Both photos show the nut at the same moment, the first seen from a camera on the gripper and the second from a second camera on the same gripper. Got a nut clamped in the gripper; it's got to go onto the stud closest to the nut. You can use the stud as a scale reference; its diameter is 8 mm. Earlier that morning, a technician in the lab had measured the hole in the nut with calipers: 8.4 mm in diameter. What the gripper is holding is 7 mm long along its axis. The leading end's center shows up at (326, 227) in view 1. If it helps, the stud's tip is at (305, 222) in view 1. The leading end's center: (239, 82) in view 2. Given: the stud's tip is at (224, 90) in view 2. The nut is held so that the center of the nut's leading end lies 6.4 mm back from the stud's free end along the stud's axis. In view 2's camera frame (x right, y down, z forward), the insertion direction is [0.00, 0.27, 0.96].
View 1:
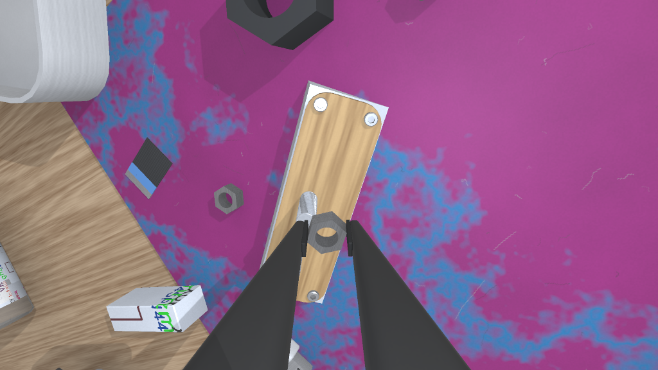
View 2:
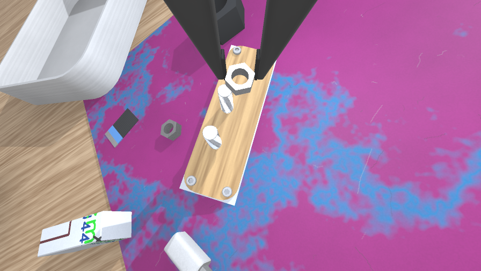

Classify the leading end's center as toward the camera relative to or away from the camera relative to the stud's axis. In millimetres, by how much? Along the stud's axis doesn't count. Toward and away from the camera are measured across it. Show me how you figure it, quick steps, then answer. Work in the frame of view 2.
View 2: leading end at (239, 82), stud at (224, 90)
View 1: leading end at (326, 227), stud at (305, 222)
Let g be the gap along the axis, d the offset away from view 2's camera, and s the offset to the right in view 2
s ≈ 8.2 mm
In view 2 it looks 2.7 mm out along the axis: 0.47 g + 0.88 d - 0.07 s = 2.7
In view 1 it looks 0.9 mm out along the axis: 0.45 g - 0.87 d - 0.2 s = 0.9
Solving: g = 6.3 mm, d = 0.3 mm
Answer: 0.3 mm away

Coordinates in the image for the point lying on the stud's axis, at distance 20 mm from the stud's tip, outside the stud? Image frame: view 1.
(302, 248)

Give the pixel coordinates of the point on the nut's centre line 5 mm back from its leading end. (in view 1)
(326, 234)

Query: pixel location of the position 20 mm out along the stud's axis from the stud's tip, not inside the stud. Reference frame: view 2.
(221, 68)

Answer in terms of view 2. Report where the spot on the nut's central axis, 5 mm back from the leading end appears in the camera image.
(240, 78)

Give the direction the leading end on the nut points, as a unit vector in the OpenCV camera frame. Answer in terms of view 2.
[-0.01, 0.19, 0.98]

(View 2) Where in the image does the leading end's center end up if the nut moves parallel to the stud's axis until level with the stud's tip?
(239, 88)

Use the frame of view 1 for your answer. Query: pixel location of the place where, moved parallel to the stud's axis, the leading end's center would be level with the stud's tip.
(326, 219)

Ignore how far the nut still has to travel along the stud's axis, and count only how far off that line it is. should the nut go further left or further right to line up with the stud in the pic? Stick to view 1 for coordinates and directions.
further left

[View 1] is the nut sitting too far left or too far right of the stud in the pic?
too far right
